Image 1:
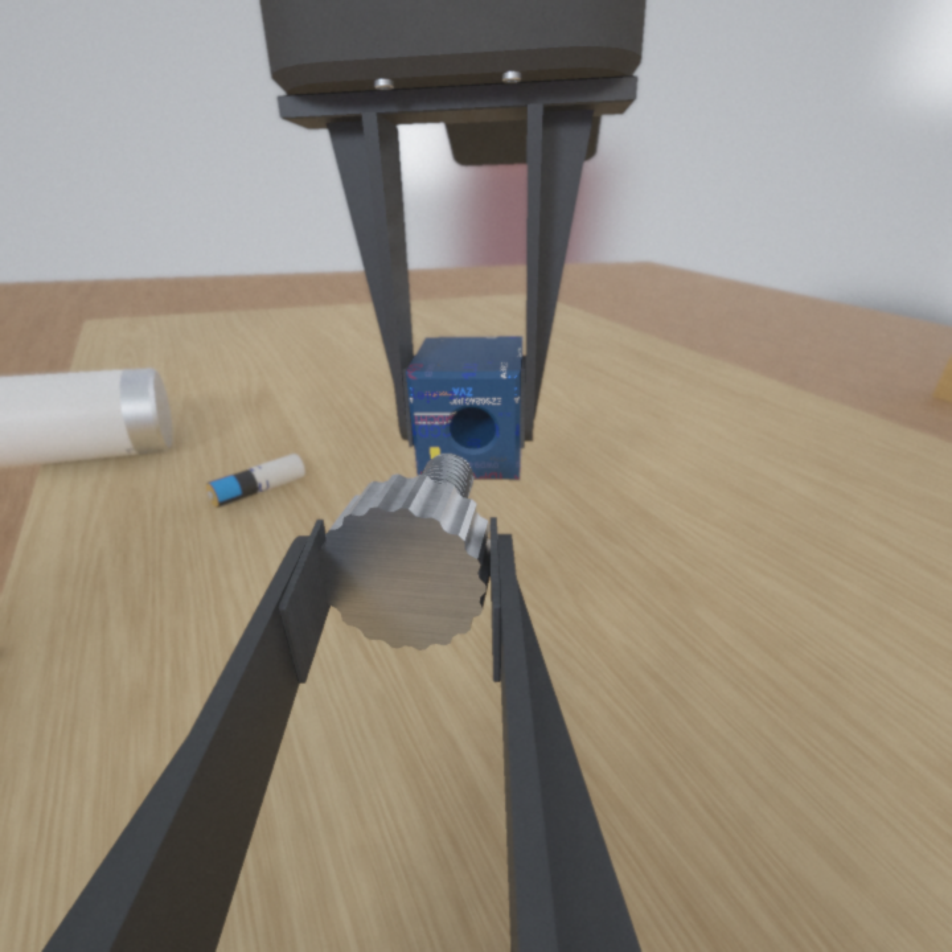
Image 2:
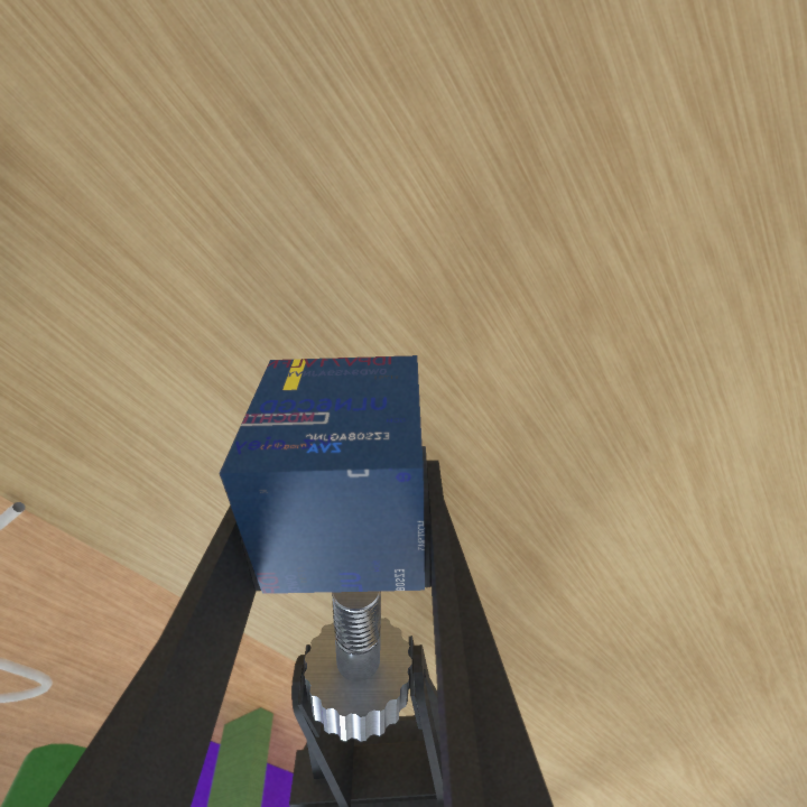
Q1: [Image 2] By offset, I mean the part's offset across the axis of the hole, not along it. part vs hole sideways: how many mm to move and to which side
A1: 4 mm, right
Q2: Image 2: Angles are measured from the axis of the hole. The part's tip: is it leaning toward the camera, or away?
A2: away
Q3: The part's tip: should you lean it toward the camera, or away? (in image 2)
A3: toward
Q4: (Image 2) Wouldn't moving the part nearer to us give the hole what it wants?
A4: Yes
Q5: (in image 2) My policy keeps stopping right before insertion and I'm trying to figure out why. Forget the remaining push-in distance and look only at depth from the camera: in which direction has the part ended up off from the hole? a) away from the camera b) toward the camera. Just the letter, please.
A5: a
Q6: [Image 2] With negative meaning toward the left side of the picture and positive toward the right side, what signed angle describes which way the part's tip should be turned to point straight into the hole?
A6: -4.6°
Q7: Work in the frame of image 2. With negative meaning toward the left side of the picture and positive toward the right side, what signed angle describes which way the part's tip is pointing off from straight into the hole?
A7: +4.6°
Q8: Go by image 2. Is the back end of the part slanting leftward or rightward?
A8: It slants leftward.
